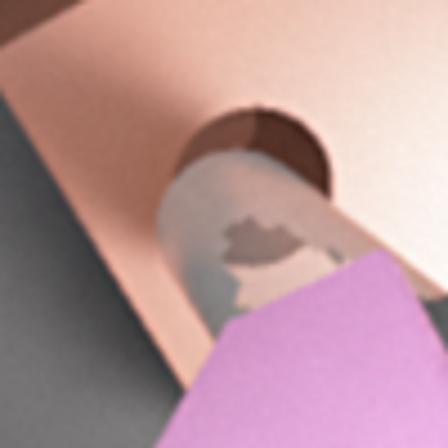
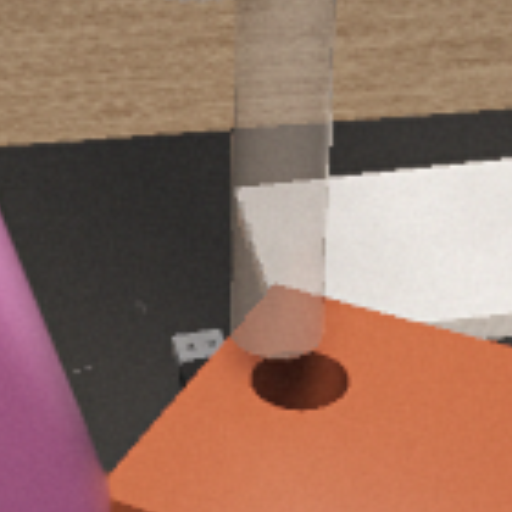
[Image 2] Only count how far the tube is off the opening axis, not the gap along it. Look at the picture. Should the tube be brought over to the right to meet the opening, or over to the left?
right

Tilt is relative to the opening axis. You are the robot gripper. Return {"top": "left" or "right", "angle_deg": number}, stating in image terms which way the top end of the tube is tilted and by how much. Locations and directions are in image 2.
{"top": "right", "angle_deg": 2}

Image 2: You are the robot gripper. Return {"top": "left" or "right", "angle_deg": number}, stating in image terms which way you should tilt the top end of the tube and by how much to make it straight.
{"top": "left", "angle_deg": 2}

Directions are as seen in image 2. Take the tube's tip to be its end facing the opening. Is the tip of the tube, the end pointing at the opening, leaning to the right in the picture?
No

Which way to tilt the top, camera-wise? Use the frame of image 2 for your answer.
Toward the camera.

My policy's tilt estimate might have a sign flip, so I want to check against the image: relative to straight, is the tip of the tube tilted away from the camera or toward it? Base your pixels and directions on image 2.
The tip is tilted toward the camera.

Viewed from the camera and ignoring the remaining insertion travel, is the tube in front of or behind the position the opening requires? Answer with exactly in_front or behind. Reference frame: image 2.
behind
